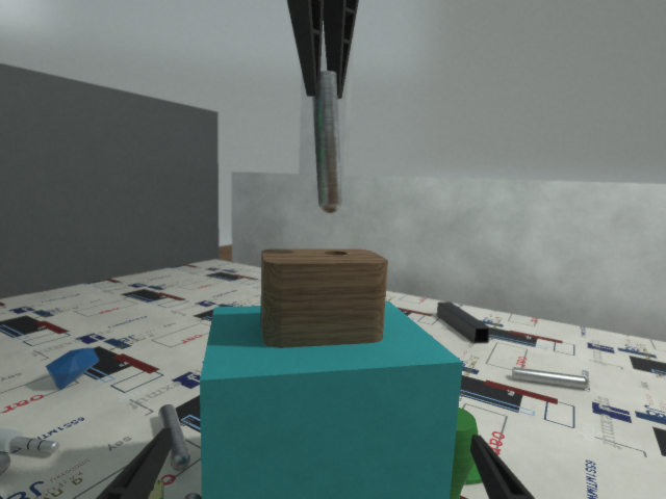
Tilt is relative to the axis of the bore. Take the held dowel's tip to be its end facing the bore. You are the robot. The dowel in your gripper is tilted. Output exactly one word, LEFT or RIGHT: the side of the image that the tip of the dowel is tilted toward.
RIGHT
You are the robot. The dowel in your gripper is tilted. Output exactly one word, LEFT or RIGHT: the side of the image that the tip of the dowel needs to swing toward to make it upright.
LEFT
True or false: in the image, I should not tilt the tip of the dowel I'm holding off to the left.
False
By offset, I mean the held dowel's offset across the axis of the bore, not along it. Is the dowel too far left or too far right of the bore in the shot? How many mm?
Left, 3.1 mm
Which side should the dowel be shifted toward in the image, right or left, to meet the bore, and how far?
Right, 3.1 mm
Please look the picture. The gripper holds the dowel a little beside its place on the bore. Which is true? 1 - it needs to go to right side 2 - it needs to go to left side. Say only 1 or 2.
1
